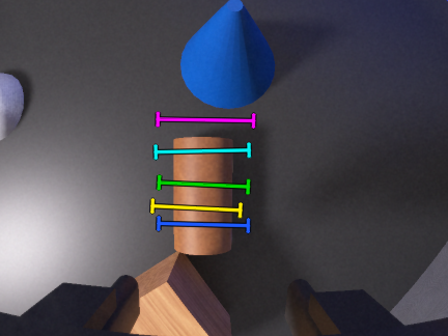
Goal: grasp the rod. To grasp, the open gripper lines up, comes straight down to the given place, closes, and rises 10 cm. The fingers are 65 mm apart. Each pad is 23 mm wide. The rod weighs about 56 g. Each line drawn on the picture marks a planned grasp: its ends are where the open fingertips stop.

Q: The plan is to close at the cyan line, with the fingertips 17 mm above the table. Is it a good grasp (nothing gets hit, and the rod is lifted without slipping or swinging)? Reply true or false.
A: true
